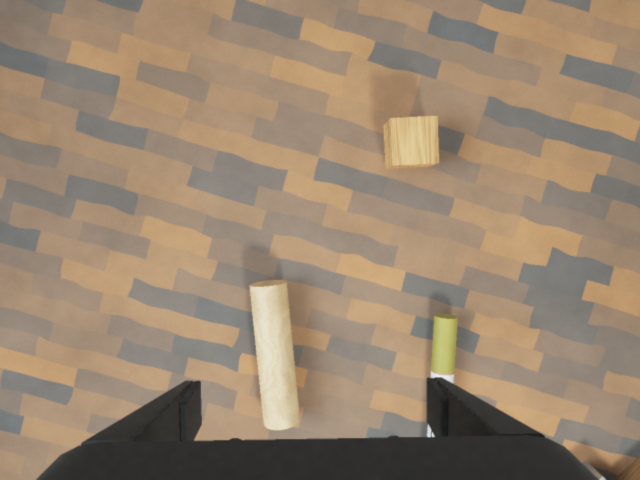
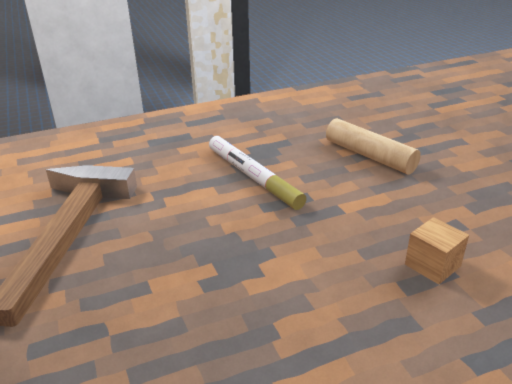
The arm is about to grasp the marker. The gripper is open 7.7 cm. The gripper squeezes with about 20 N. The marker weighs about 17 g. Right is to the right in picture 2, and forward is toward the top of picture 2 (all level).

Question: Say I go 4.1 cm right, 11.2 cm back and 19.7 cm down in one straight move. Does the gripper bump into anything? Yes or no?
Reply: Yes
